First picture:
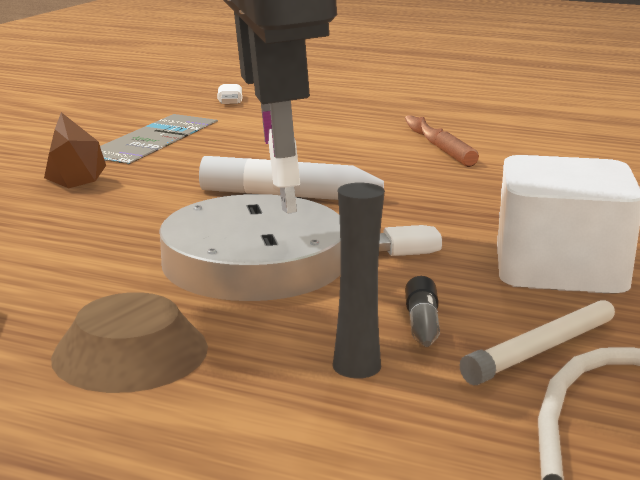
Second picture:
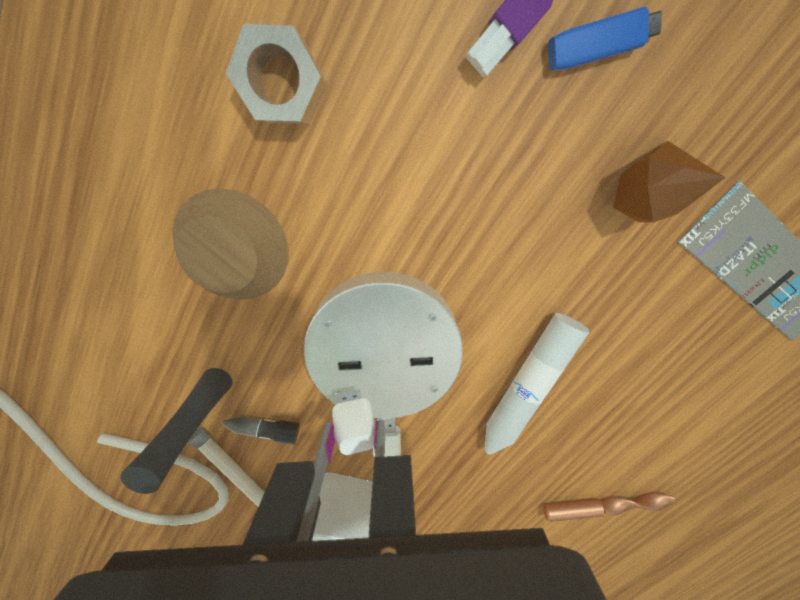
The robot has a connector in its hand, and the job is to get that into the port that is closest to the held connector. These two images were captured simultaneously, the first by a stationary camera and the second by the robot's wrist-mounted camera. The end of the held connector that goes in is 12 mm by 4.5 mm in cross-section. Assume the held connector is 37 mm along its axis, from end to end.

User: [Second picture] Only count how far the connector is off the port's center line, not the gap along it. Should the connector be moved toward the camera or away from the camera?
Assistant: toward the camera
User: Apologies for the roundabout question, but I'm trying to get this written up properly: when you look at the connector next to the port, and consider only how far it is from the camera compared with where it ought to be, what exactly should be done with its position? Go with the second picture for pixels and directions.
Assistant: Move it closer to the camera
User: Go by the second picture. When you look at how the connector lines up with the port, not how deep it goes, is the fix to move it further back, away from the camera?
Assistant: No
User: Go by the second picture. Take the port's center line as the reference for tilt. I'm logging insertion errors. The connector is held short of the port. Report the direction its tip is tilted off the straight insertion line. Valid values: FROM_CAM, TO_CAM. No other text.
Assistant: FROM_CAM
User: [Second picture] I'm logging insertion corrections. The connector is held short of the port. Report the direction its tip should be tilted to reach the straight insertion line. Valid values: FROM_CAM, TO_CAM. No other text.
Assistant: TO_CAM
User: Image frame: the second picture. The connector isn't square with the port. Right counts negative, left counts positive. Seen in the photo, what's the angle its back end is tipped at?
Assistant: -12°
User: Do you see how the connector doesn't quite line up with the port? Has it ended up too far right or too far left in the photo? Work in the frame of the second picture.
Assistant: It's ended up too far right.
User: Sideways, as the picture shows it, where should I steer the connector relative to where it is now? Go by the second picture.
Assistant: Further left
